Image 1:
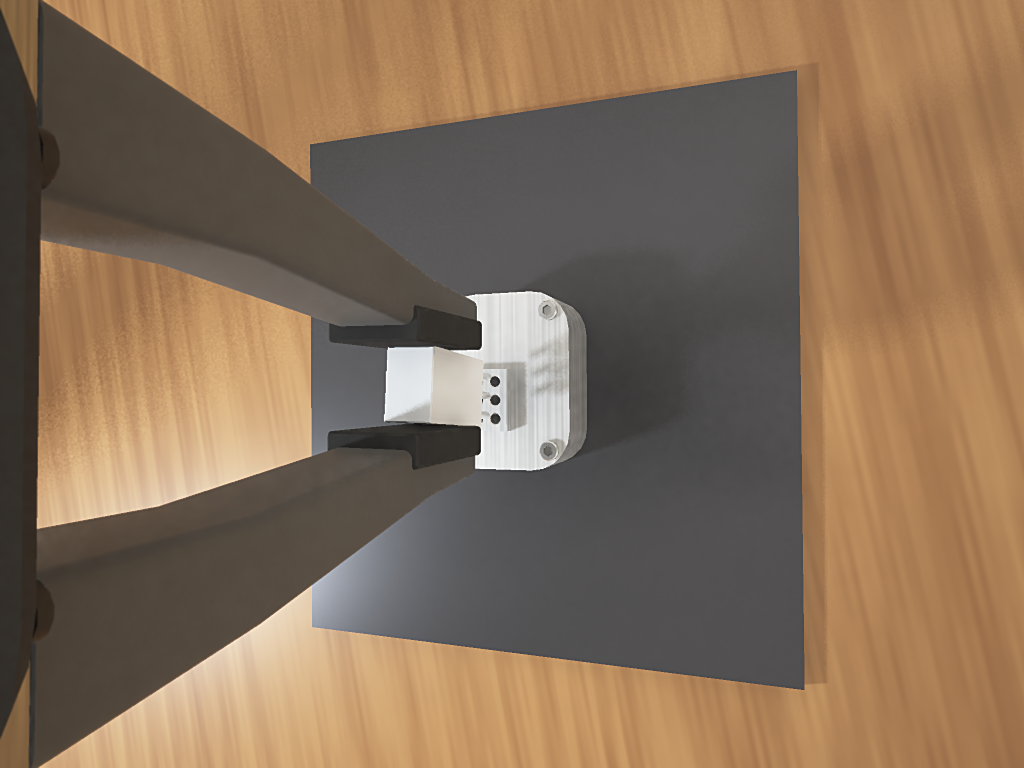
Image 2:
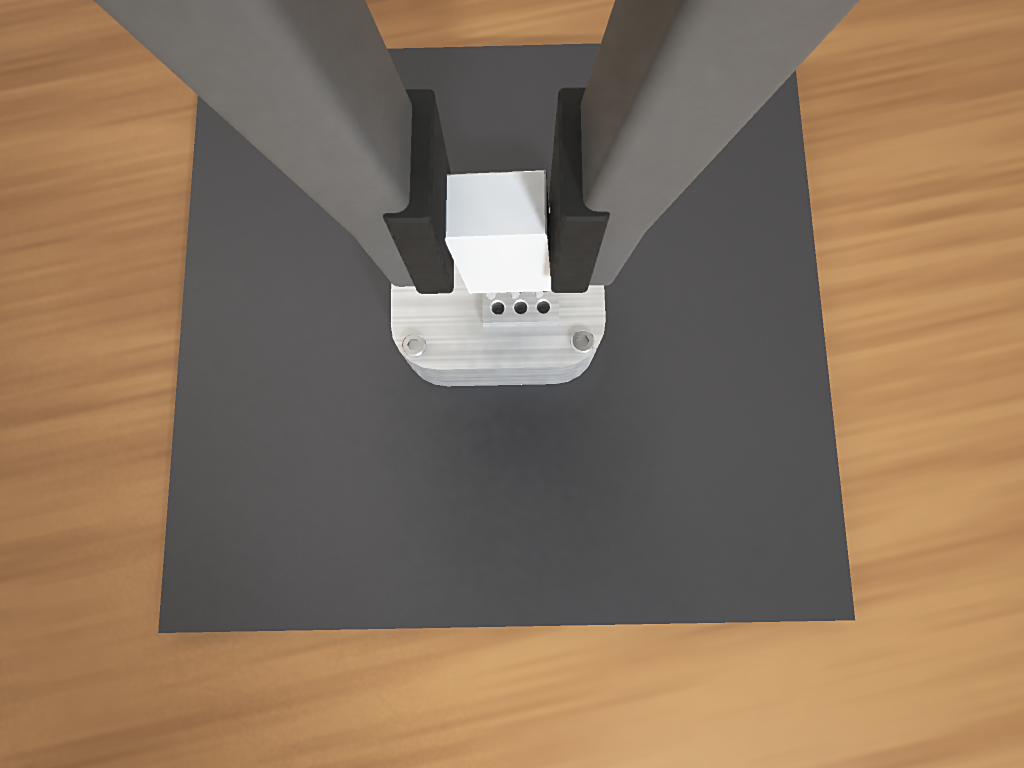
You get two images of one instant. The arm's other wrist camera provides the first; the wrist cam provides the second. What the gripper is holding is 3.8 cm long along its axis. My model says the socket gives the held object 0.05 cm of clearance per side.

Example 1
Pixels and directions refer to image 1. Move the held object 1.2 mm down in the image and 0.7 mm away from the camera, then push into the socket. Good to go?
Not yet. Swing the held object's rear end 4° down in the image, pivoting on its tip. Then make that move, and guide it straight in.

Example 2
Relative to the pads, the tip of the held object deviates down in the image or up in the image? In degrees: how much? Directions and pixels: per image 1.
Down, 4°

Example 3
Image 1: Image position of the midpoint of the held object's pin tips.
[478, 395]

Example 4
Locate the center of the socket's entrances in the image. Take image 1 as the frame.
[486, 400]

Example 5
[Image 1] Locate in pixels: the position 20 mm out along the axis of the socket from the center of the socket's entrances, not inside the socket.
[455, 401]

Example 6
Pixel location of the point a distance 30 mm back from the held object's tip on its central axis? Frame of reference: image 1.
[426, 387]

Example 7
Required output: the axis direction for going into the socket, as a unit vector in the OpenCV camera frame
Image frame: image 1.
[0.34, 0.01, 0.94]

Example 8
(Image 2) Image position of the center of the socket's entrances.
[520, 296]

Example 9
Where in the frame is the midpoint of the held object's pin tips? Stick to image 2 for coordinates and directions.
[514, 282]

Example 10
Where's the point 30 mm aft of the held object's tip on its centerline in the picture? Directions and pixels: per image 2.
[500, 225]

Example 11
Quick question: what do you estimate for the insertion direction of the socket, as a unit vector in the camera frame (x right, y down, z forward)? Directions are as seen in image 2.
[0.01, 0.19, 0.98]

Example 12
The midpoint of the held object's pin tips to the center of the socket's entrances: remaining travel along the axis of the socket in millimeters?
7.3 mm

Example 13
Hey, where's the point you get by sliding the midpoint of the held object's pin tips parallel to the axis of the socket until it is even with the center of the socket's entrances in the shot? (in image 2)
[514, 293]

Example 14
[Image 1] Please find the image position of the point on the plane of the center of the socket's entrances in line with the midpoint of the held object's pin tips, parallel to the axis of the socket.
[488, 395]
